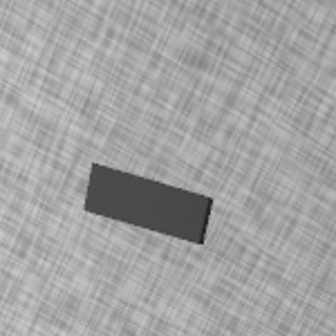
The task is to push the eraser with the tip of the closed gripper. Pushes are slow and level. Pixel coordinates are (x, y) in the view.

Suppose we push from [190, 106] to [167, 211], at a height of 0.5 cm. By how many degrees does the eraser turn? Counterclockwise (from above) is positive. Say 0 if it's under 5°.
-38
